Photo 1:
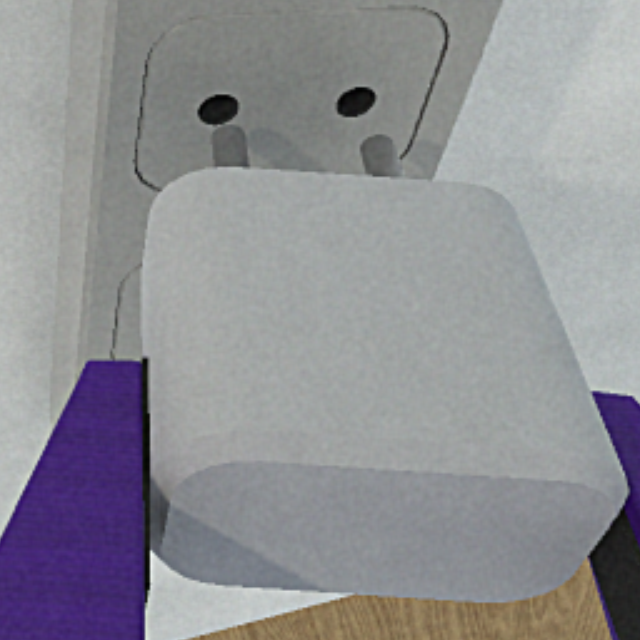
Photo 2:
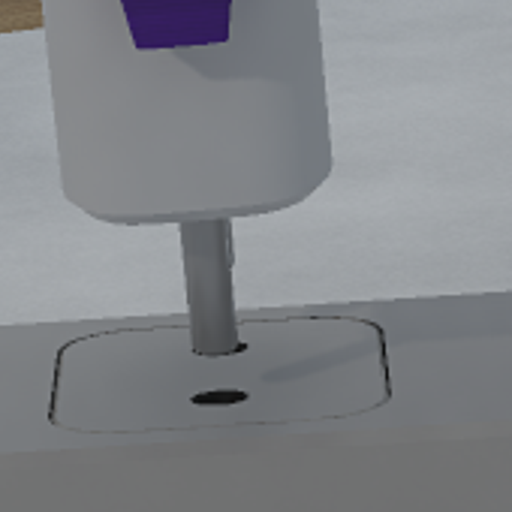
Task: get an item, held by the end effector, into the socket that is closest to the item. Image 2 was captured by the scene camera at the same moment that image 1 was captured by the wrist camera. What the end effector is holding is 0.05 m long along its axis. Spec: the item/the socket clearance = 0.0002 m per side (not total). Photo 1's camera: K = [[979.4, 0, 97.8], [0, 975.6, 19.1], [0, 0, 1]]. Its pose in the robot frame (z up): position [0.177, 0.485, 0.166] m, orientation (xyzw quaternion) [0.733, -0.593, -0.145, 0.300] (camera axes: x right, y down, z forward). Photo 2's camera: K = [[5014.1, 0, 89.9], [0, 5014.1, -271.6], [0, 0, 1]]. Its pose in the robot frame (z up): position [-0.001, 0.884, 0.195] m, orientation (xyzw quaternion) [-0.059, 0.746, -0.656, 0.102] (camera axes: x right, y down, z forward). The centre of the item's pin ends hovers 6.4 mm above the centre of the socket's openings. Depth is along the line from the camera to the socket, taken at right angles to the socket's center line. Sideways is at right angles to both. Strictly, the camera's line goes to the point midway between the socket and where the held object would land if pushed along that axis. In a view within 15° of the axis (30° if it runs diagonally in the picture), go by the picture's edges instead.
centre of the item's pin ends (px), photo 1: (302, 139)
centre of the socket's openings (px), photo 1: (287, 106)
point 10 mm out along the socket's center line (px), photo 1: (311, 160)
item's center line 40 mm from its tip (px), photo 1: (358, 430)
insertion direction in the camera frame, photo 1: [-0.14, -0.61, 0.78]
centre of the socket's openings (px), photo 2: (219, 372)
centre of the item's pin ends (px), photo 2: (214, 308)
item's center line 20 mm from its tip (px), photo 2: (194, 114)
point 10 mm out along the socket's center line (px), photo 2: (212, 270)
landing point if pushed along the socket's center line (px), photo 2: (219, 372)
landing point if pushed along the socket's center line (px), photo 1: (287, 105)
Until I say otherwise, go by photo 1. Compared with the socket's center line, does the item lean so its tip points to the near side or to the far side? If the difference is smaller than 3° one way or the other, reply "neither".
far side
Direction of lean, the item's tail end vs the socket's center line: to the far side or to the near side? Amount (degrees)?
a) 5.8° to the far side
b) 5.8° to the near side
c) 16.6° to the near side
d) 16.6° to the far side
b
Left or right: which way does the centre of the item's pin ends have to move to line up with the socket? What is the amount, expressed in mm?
0.0 mm
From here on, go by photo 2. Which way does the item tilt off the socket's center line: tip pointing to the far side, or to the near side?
far side
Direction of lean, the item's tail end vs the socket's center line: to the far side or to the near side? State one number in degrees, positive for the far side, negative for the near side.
-10.3
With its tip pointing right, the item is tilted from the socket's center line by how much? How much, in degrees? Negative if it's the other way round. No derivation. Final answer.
+1.4
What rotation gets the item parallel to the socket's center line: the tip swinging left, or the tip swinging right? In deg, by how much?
left, 1.4°
